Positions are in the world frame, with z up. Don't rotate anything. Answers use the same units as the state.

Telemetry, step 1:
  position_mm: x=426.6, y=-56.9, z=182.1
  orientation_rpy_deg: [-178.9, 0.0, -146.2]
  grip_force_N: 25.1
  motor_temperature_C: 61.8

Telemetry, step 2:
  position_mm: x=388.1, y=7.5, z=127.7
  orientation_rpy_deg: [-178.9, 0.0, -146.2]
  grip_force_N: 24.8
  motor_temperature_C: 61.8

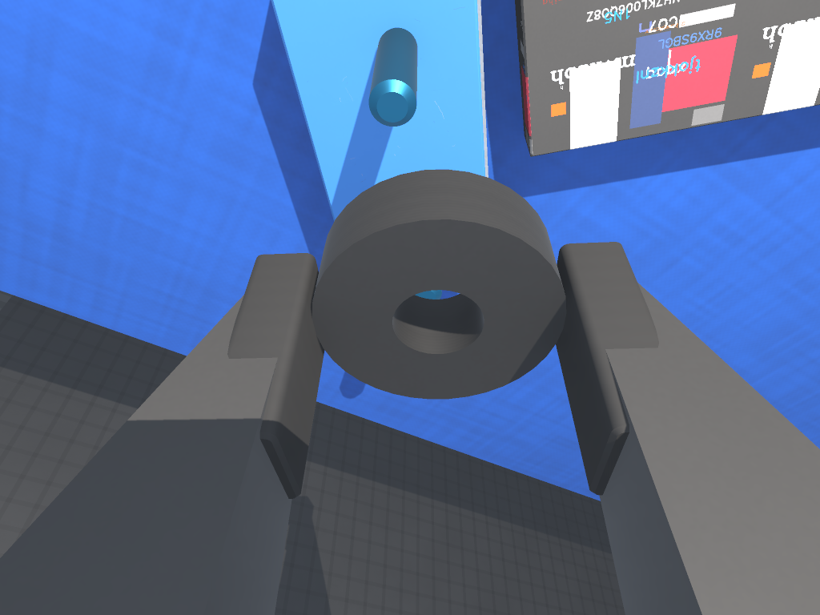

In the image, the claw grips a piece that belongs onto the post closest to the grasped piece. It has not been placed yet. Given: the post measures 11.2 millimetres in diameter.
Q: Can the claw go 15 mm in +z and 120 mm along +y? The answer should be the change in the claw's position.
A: x=0.0, y=120.0, z=15.0
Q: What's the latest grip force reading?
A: 24.8 N
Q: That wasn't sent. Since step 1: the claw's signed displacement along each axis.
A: x=-38.5, y=64.4, z=-54.4
